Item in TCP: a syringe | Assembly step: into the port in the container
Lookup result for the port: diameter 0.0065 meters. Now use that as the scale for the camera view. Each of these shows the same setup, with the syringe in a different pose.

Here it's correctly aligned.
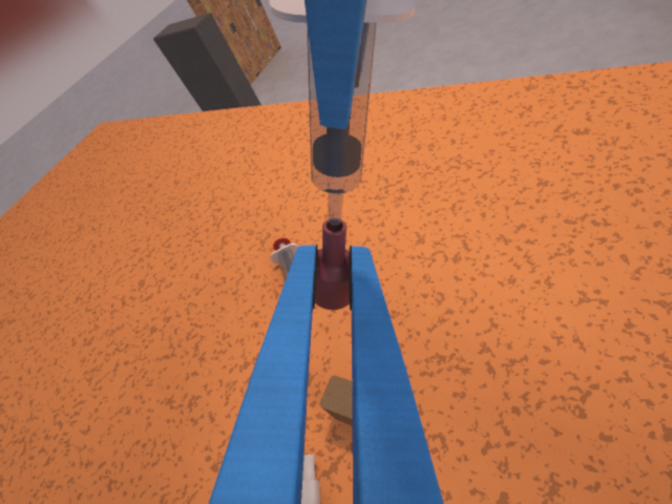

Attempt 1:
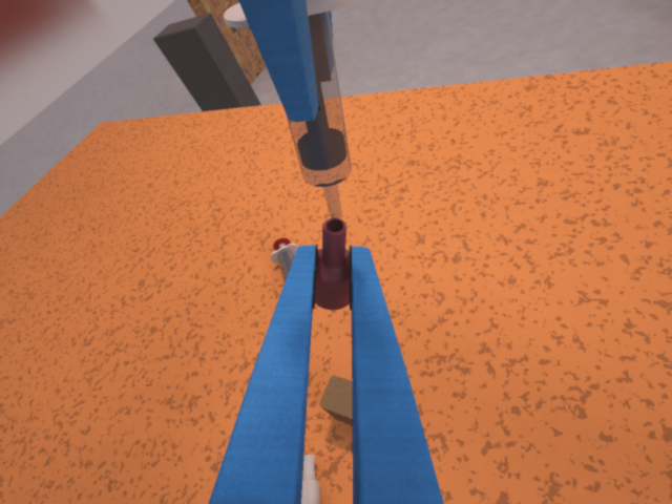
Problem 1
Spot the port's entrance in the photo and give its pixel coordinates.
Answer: (334, 225)
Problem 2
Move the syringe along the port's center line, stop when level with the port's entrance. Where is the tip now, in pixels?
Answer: (336, 219)

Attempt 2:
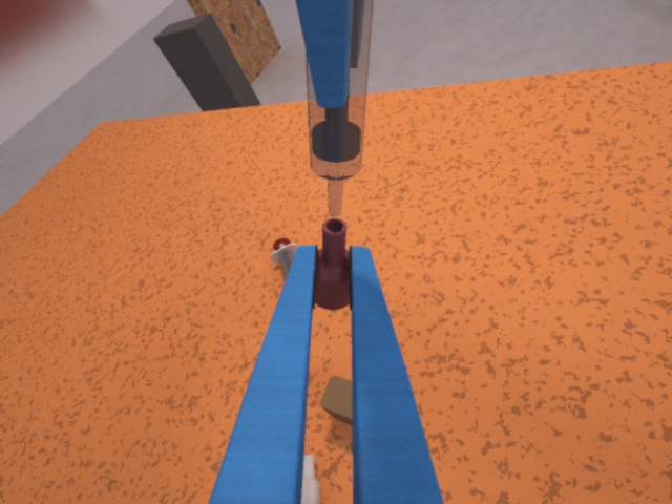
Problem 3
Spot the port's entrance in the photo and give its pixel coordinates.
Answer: (334, 225)
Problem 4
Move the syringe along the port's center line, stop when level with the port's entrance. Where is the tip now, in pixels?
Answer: (334, 225)

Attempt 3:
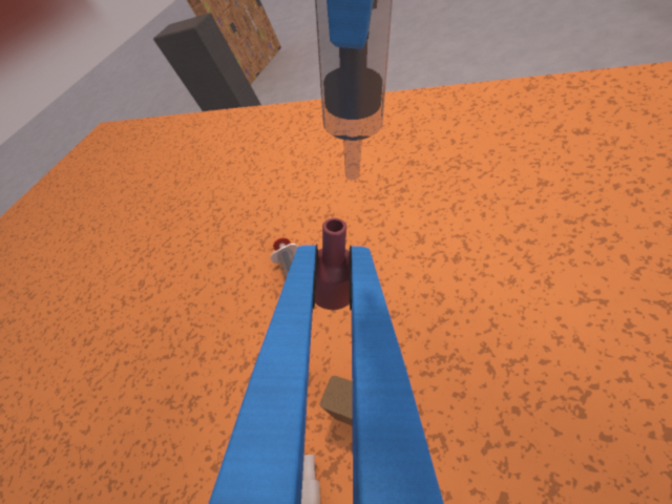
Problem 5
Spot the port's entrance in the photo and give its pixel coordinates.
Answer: (334, 225)
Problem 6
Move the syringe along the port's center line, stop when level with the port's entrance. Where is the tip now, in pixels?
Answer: (348, 230)

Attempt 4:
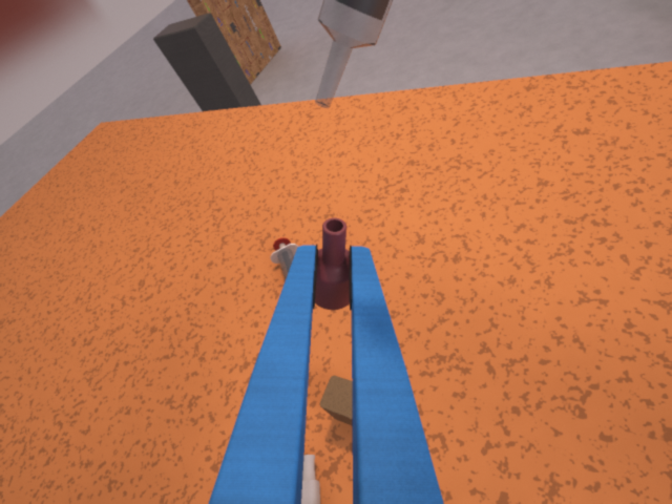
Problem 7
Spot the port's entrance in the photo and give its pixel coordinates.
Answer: (334, 225)
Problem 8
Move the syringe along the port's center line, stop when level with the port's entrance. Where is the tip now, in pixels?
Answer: (322, 215)

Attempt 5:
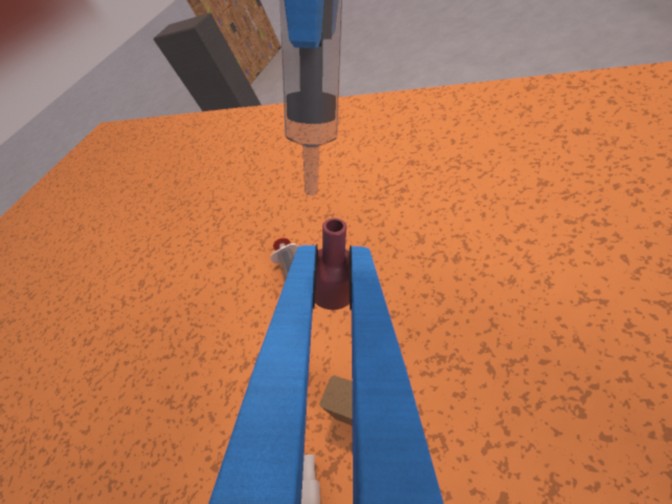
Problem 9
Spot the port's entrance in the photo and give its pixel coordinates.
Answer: (334, 225)
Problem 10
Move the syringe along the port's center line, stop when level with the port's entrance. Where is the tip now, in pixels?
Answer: (312, 221)

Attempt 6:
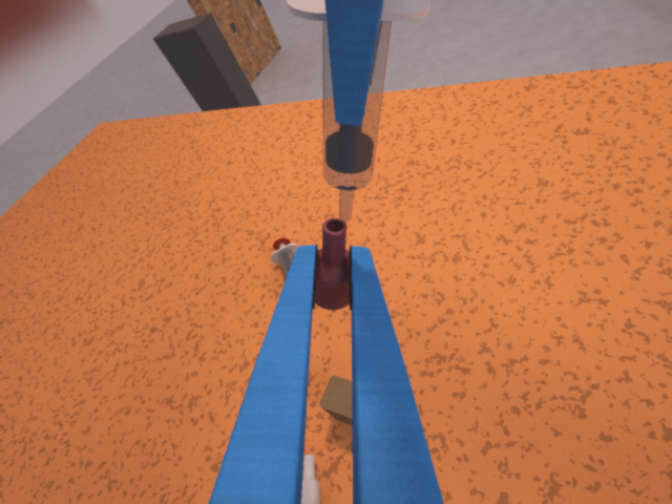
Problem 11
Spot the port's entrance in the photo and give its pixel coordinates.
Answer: (334, 225)
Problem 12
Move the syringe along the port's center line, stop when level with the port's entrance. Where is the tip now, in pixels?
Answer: (344, 222)

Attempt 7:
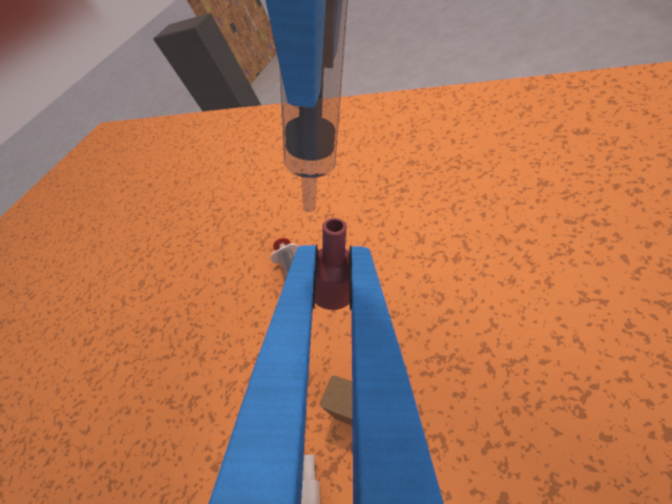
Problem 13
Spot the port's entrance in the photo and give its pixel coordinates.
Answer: (334, 225)
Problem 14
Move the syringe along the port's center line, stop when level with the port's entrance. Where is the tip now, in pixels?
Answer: (309, 222)
